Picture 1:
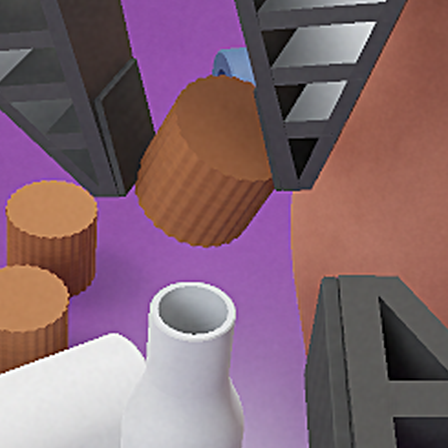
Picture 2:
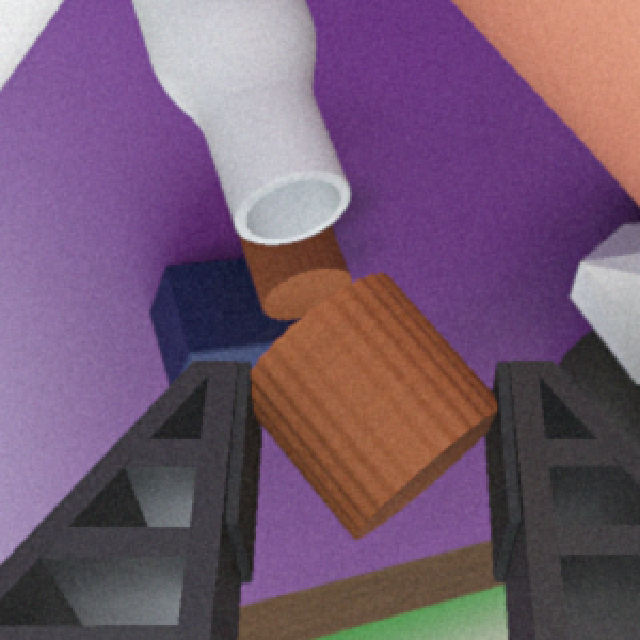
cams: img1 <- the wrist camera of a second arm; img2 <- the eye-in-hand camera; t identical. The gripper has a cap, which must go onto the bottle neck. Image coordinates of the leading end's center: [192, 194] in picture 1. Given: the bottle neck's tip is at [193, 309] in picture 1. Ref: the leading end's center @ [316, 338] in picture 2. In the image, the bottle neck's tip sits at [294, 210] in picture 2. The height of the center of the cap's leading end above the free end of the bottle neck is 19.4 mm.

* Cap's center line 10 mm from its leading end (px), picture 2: [377, 410]
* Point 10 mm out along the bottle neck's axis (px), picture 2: [319, 280]
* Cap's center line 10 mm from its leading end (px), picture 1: [216, 159]
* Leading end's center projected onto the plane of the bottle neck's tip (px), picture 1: [185, 284]

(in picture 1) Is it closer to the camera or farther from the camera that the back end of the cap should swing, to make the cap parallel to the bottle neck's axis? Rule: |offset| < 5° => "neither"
Farther

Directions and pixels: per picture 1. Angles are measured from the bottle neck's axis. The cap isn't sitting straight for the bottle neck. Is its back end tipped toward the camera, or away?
Toward

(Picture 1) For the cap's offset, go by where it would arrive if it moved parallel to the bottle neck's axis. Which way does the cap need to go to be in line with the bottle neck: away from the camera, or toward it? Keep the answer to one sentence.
It needs to go toward the camera.
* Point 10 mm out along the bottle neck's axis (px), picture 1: [196, 264]
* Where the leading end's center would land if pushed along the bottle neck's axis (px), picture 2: [265, 191]

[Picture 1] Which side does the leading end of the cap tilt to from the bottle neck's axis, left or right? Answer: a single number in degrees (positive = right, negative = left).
-18.5

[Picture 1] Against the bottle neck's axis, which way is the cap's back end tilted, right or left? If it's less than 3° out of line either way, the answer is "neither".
Right

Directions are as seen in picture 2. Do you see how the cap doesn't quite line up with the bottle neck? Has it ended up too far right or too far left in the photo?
It's ended up too far left.

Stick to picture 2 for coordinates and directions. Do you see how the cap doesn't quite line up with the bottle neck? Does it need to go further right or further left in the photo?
It needs to go further right.
